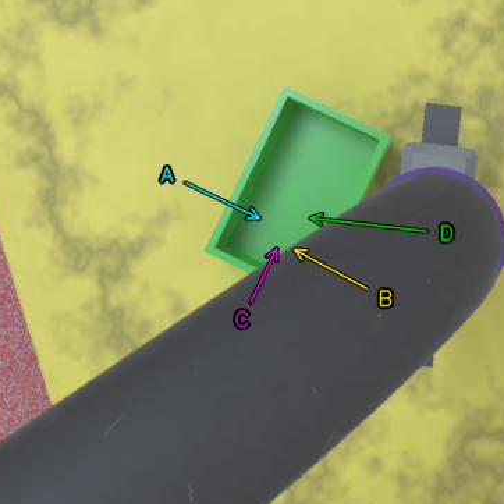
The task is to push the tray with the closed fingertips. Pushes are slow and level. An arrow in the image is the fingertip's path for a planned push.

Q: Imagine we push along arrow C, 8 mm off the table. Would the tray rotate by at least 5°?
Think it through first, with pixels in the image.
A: The push goes from (250, 302) to (276, 248).
In the image, it goes mostly up.
The center of mass is at (301, 194).
The push's line passes through the center of mass.
Pushing up, through the center of mass, slides it with almost no turn.
Answer: No.
